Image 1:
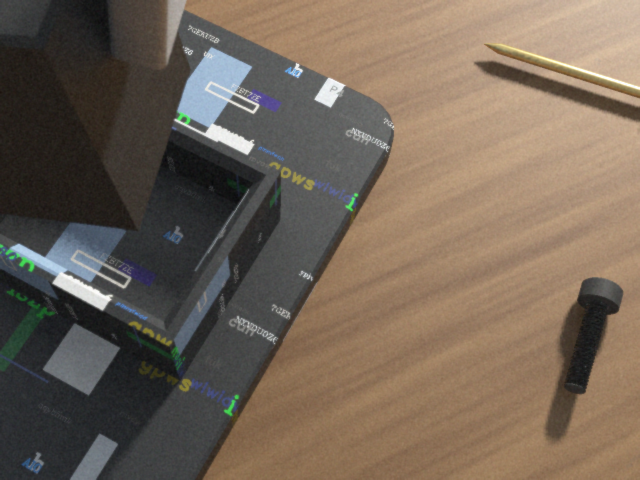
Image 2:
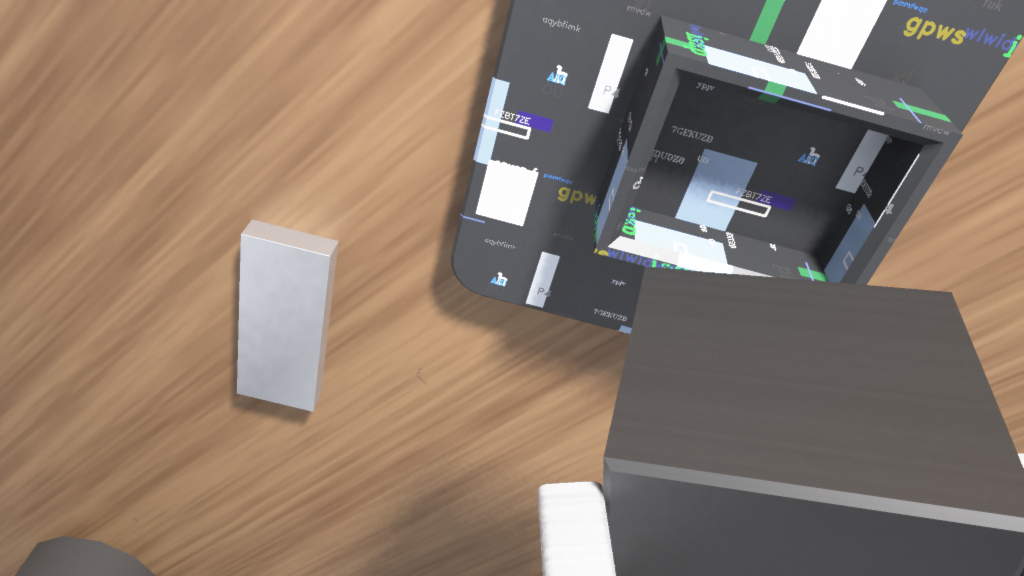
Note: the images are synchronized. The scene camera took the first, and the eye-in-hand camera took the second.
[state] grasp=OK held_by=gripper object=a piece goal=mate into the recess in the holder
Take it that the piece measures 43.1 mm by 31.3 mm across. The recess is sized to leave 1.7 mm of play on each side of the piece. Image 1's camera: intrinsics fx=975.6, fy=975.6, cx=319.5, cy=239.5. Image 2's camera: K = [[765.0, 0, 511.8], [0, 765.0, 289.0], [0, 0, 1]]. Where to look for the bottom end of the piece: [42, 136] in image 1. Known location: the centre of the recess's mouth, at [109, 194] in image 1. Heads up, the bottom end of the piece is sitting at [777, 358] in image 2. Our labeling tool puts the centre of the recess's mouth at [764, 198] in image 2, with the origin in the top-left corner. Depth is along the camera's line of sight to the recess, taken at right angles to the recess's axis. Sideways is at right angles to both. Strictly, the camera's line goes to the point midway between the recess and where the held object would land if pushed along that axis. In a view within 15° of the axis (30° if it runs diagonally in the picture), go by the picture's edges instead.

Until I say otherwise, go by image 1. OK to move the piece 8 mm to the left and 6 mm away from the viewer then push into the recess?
No. That move goes the wrong way. Swing the piece's rear end 5° to the right and 7° toward the viewer, pivoting on its leading end. Roll it 17° clockwise, as seen from its rear end. Move the piece 8 mm to the right and 6 mm away from the viewer. Then guide it straight in.
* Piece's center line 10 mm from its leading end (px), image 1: [20, 98]
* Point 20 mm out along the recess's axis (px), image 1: [93, 144]
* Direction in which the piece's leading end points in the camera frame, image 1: [0.10, 0.48, 0.87]
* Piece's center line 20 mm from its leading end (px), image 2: [781, 444]
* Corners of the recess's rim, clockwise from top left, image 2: [682, 81], [927, 149], [835, 298], [620, 241]
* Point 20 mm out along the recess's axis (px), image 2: [784, 254]
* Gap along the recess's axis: 37 mm
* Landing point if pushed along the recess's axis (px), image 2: [744, 239]
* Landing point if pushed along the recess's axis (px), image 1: [82, 231]
